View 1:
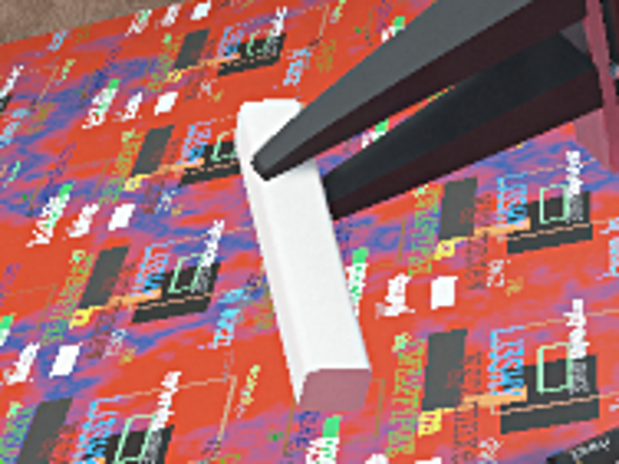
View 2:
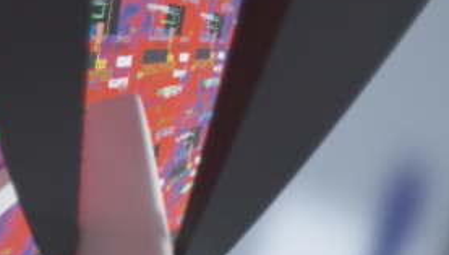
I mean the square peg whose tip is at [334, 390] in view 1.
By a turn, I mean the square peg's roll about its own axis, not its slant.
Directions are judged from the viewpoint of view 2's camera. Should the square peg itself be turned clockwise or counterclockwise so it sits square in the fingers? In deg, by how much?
clockwise, 19.9°
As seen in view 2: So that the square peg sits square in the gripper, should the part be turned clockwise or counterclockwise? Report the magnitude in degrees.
clockwise, 19.9°
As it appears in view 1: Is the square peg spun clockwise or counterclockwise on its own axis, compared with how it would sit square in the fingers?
clockwise
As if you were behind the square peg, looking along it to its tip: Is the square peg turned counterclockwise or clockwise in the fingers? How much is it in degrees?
counterclockwise, 19.9°
